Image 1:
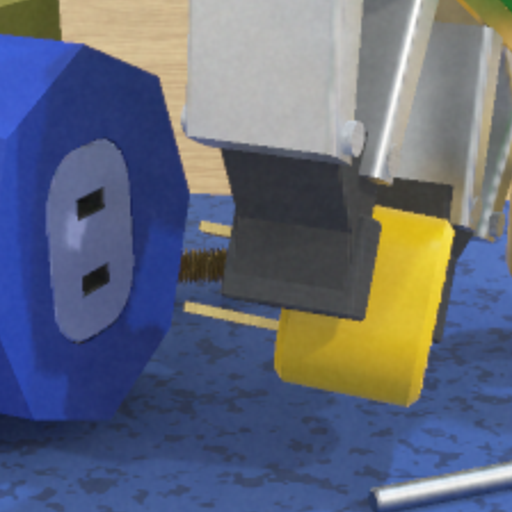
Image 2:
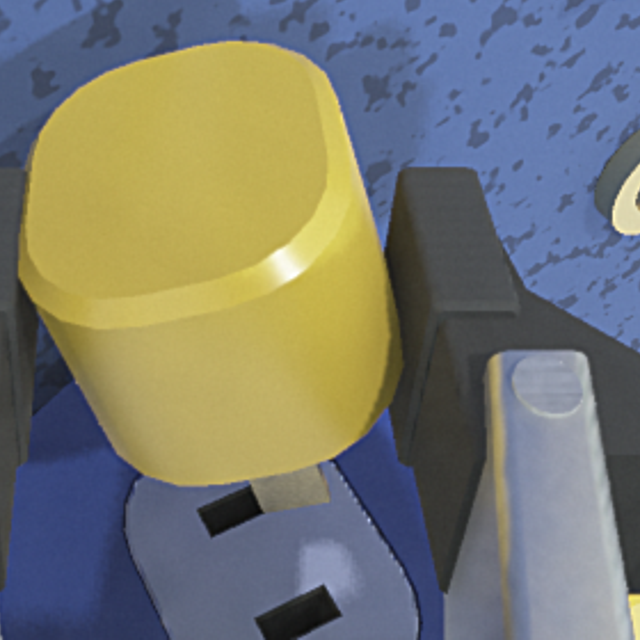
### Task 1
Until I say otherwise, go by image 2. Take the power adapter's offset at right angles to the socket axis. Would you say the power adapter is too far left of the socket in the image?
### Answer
No

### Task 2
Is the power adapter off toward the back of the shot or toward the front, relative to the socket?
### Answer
Toward the back

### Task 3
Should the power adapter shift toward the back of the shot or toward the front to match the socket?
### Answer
Toward the front

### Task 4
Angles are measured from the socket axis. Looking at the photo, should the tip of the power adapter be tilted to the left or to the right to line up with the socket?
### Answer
To the left.

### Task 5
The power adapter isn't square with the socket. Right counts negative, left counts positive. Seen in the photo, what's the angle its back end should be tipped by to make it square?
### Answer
-18°

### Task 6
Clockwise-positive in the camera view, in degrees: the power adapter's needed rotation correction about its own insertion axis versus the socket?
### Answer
-25°

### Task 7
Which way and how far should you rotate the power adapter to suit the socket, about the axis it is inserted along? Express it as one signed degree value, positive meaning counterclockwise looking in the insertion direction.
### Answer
+25°
